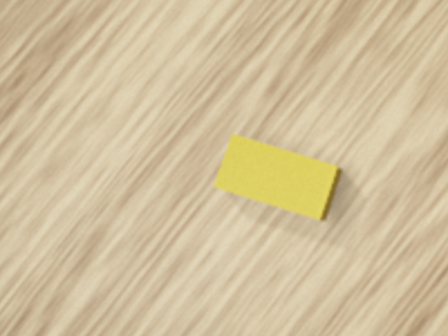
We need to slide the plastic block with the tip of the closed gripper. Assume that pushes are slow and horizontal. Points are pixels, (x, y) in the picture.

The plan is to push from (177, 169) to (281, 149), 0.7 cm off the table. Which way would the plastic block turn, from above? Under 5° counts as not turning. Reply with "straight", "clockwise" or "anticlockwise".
clockwise
